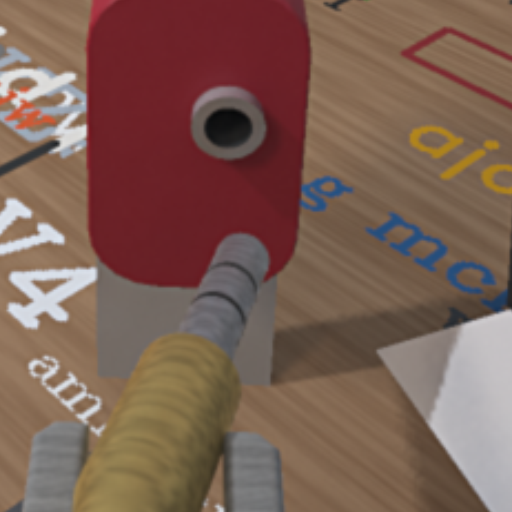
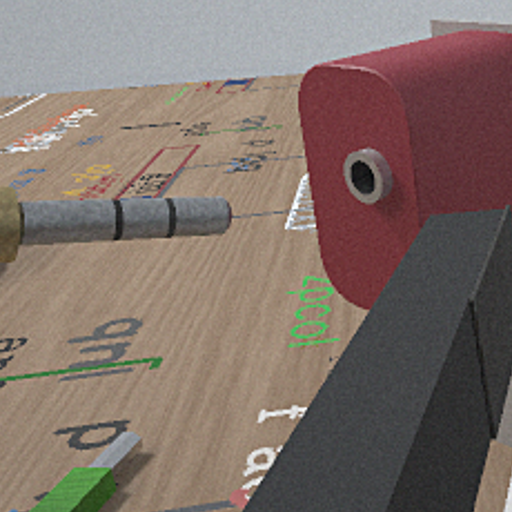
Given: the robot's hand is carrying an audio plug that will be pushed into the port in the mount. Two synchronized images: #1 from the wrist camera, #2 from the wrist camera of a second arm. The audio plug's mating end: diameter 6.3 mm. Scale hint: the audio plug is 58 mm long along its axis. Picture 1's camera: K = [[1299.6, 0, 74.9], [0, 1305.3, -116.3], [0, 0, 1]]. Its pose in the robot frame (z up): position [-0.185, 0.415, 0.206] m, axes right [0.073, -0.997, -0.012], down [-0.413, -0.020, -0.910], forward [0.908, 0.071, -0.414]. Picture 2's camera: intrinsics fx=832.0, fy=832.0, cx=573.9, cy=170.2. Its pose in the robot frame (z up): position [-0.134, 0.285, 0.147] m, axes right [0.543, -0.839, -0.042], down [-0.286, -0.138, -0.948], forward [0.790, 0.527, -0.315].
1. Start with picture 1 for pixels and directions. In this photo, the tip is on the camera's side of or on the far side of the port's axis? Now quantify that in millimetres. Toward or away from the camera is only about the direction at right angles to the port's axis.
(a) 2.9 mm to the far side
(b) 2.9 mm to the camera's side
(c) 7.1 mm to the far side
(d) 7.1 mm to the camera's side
b

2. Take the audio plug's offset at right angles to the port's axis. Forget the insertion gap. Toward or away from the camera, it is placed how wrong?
Too much toward the camera

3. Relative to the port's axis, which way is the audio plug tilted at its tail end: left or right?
left

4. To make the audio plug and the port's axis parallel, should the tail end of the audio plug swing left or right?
right

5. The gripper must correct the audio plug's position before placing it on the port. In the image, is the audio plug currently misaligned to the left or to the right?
To the right

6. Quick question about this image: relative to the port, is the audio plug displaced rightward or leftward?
It's displaced rightward.

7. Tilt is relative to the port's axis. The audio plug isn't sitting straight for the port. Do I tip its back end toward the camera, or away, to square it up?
Away
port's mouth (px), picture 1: [228, 128]
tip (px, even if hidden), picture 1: [244, 254]
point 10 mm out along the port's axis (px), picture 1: [230, 170]
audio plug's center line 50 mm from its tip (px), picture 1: [136, 504]
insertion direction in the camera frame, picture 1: [0.08, -0.41, 0.91]
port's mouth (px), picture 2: [362, 177]
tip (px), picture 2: [226, 215]
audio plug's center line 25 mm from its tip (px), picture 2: [52, 222]
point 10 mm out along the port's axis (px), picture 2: [322, 193]
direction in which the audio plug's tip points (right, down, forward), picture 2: [0.72, 0.00, 0.69]
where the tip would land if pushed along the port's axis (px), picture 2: [364, 163]
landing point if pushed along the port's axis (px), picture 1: [236, 110]
